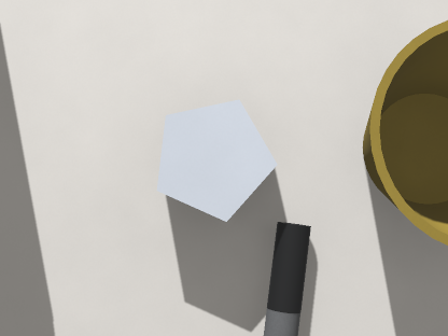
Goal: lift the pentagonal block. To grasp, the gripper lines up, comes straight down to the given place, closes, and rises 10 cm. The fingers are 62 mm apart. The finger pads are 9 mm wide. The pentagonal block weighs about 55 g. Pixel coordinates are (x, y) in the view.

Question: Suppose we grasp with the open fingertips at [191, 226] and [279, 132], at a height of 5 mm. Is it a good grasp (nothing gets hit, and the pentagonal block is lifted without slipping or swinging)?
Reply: Yes
